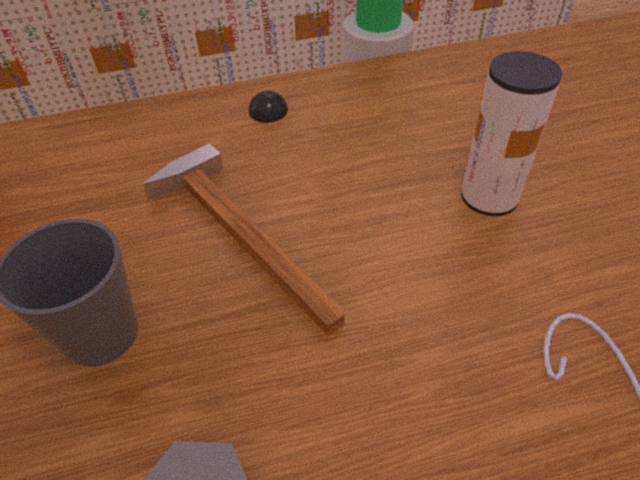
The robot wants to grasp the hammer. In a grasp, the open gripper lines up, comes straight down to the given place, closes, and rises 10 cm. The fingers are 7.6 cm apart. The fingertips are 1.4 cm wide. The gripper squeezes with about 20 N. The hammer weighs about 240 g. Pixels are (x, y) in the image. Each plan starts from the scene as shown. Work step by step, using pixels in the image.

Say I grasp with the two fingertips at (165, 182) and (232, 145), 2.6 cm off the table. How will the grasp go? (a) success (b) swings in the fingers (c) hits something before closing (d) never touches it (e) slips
Way in: clear.
Between the pads: nothing. They close 0.5 cm short of it.
Answer: d

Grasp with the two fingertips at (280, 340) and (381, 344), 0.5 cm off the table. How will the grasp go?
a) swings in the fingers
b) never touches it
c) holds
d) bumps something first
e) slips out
Way in: clear.
Between the pads: nothing. They close 0.2 cm to the side of it.
Answer: b

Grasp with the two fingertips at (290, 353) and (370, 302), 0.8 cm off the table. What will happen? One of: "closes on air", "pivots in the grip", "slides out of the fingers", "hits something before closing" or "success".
Way in: clear.
The fingers overlap it by 0.7 cm from their tips.
Width at the pads: 1.7 cm
Once gripped, the pads press on it head-on.
Weight: about 240 g
Center of mass: (198, 180), 20.8 cm horizontally from the middle of where it's gripped
That's more twist than the pads can resist.
Answer: pivots in the grip

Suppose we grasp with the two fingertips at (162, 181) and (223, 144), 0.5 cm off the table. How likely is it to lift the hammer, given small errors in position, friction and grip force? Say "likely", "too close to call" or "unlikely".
Way in: a finger hits the hammer at (159, 170).
Answer: unlikely

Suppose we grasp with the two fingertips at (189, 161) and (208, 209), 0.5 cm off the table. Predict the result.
Way in: a finger hits the hammer at (208, 203).
Answer: A finger hits the hammer on the way in.

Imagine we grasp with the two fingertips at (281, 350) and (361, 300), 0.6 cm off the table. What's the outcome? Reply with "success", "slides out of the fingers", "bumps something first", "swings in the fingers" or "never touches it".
Way in: clear.
The fingers overlap it by 0.9 cm from their tips.
Width at the pads: 1.8 cm
Once gripped, the pads press on it head-on.
Weight: about 240 g
Center of mass: (198, 180), 20.4 cm horizontally from the middle of where it's gripped
That's more twist than the pads can resist.
Answer: swings in the fingers
